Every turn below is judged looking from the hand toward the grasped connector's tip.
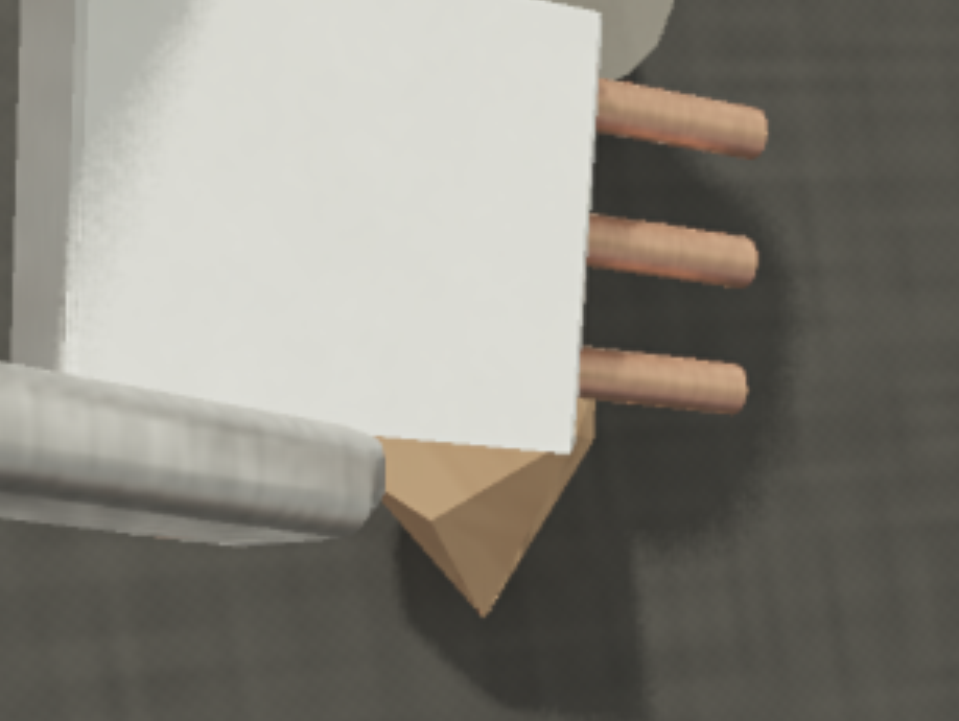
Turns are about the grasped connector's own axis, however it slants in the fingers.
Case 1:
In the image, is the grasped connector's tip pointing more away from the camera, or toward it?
away
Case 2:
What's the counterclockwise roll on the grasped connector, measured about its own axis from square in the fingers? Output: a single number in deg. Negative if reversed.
-12
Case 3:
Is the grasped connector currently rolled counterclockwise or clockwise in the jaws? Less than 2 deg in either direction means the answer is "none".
clockwise
